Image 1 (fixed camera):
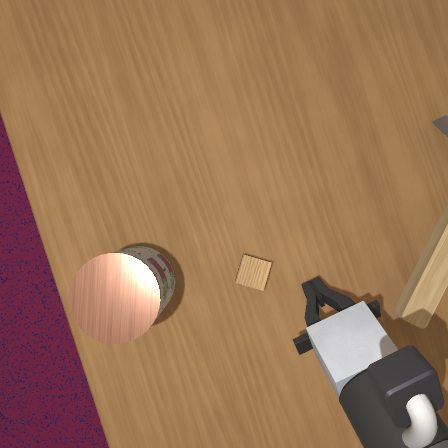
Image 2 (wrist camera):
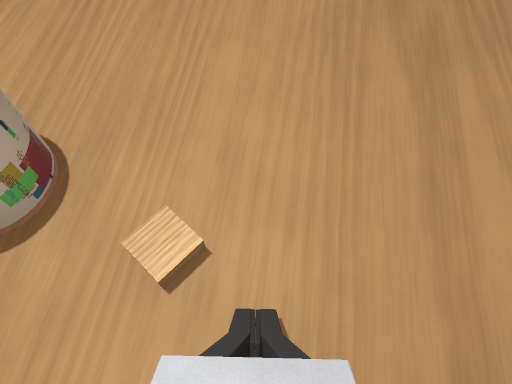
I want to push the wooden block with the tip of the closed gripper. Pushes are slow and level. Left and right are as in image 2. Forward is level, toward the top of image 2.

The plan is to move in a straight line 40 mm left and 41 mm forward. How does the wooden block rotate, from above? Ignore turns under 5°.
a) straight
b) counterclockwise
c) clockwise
b

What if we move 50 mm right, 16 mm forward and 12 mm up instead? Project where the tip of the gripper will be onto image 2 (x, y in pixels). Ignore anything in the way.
(360, 286)

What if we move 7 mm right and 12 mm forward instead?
(269, 299)

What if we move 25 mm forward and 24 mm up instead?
(255, 259)

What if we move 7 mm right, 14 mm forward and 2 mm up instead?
(270, 294)

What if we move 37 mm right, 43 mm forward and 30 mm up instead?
(333, 219)
